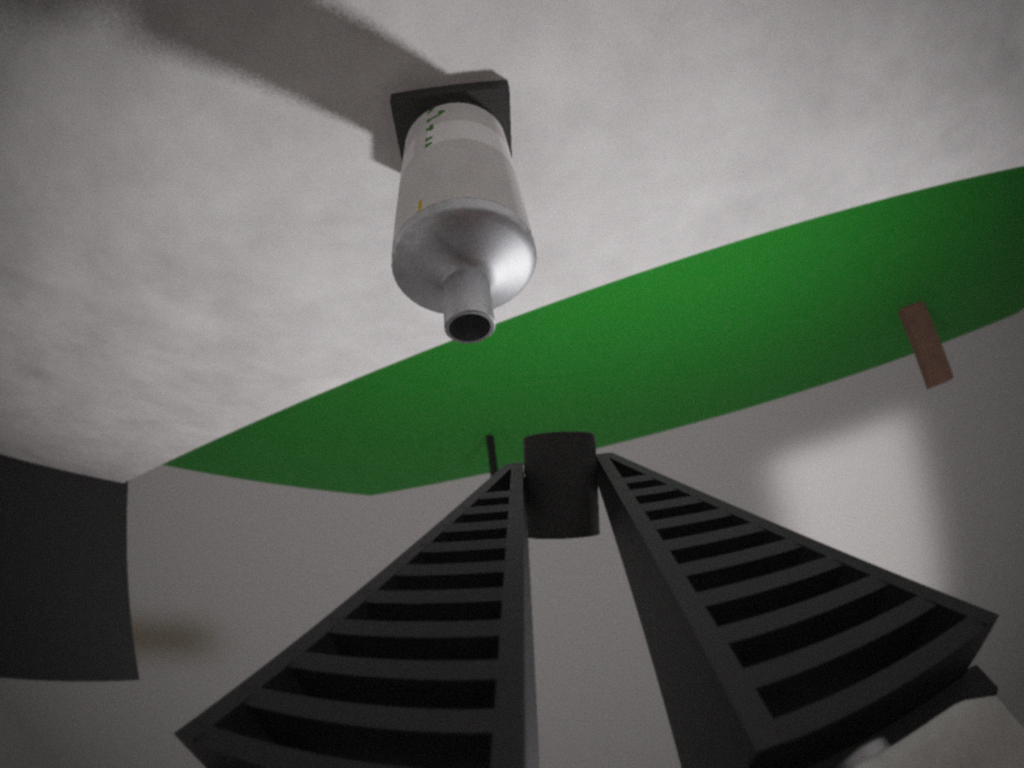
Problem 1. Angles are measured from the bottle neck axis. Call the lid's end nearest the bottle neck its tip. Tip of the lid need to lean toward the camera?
No
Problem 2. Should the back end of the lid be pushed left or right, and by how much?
Right, 7°
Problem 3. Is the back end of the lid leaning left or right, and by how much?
Left, 7°
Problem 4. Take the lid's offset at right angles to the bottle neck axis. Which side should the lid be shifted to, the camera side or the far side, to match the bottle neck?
The camera side, 27 mm.
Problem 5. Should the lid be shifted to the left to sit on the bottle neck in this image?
Yes
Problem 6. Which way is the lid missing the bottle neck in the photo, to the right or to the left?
It's missing it to the right.
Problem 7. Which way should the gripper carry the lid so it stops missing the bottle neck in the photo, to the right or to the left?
It should carry it to the left.
